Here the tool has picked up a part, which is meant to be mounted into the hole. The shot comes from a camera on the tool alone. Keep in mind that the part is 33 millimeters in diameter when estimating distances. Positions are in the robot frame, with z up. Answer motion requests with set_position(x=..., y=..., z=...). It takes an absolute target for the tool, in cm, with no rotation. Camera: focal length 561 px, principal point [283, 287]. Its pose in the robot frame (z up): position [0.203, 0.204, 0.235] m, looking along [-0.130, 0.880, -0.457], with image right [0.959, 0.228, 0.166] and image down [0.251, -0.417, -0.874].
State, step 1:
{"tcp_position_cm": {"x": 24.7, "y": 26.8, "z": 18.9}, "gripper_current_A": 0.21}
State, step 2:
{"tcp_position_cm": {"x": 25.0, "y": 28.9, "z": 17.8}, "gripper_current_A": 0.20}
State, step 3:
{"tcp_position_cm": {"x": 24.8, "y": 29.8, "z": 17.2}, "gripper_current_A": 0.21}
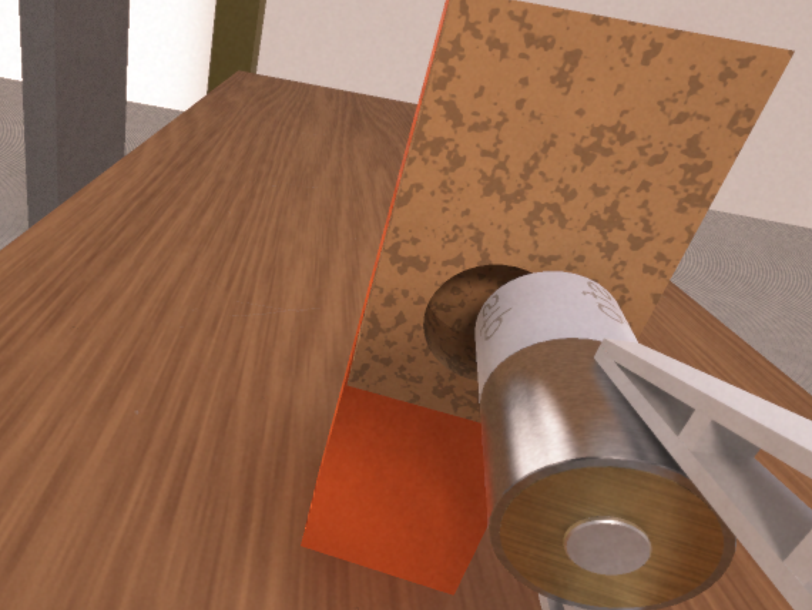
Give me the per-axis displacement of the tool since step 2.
{"x": -0.2, "y": 0.9, "z": -0.6}
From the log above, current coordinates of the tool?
{"x": 24.8, "y": 29.8, "z": 17.2}
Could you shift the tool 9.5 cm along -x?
set_position(x=15.3, y=29.8, z=17.2)
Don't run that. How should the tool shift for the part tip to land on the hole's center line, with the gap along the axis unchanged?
set_position(x=23.6, y=29.8, z=16.9)
